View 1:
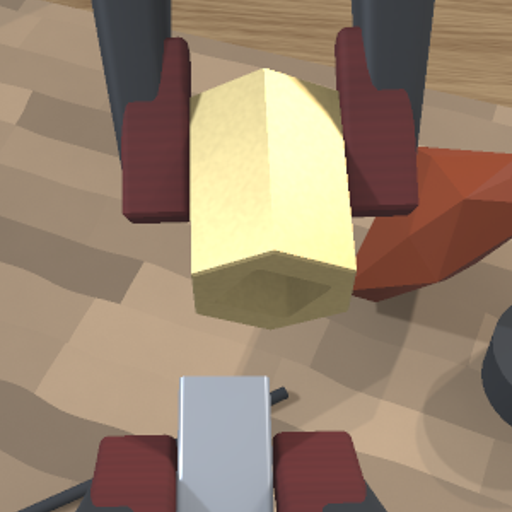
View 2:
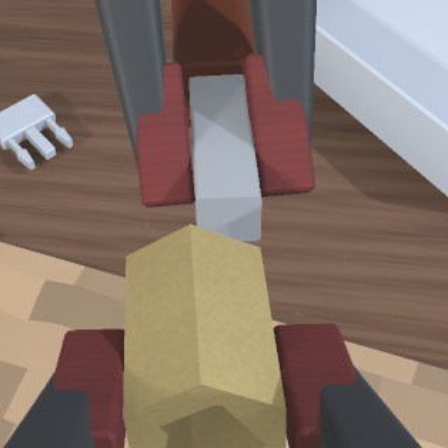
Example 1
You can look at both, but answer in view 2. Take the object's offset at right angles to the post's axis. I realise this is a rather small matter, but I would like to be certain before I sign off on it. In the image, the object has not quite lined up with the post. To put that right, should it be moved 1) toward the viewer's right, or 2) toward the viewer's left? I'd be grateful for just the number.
1

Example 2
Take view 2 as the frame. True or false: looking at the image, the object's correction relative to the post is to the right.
True

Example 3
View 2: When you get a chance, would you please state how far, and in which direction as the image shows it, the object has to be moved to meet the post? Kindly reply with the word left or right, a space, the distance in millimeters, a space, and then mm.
right 5 mm

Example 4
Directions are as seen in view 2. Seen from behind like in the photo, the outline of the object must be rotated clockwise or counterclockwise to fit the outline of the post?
clockwise

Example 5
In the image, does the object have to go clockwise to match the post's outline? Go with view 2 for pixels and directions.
Yes.

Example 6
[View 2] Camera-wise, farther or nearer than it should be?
Nearer

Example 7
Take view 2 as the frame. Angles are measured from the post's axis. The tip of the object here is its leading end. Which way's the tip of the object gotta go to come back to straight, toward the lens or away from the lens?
Toward
